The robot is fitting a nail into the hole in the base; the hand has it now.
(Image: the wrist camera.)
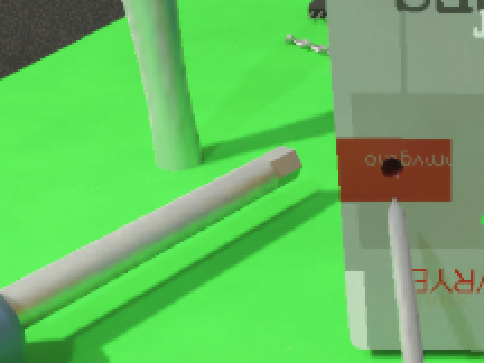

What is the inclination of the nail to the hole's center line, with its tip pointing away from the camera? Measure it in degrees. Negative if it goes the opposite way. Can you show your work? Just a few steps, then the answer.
If it were straight, the nail would be seen about 26° from end-on
It's seen about 34° from end-on
Its rear end leans 34 - 26 = 8° away from the camera, so its tip points towards the camera
Final answer: -8

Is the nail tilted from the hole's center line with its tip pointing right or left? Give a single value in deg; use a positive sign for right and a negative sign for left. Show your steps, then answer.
Tip at (394,199)
30 mm back along its center line: (408,319)
If it were straight, that would be at (384,296)
The difference has a component of 26.7 px right
At about 7.19 px/mm, that's 26.7 / 7.19 = 3.7 mm
Its rear end leans asin(3.7 / 30) = 7° that way, so its tip points left
Final answer: -7

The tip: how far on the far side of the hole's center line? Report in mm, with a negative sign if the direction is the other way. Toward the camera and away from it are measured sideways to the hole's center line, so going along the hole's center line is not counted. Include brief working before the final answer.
Tip at (394,199), hole at (392,168)
Gap along the axis ≈ 7.7 mm
Pushed straight in, it lands at (396,179)
Its miss has a component of 10.4 px away from the camera
Scale that way ≈ 5.53 px/mm
Offset = 10.4 / 5.53 = 1.9 mm
Final answer: +1.9
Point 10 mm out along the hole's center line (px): (389,194)
